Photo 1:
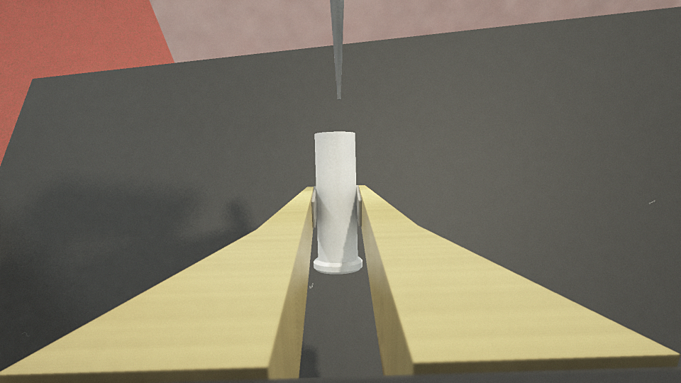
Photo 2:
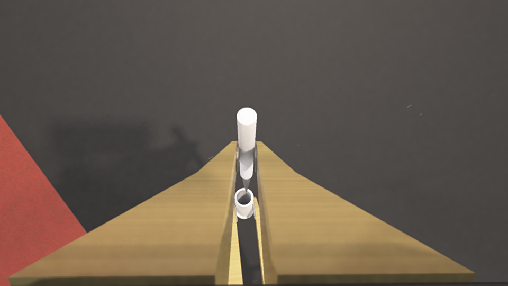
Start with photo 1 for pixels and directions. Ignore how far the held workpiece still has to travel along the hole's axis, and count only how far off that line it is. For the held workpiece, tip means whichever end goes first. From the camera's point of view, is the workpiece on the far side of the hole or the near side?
The far side
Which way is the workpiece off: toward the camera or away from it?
Away from the camera, 1.1 mm.
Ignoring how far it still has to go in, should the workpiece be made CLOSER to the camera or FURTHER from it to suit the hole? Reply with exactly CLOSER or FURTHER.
CLOSER
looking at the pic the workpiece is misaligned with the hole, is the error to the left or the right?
to the right
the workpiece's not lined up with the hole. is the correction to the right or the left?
to the left
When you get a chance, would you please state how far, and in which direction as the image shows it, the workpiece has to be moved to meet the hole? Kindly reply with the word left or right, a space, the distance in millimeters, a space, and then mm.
left 1.7 mm
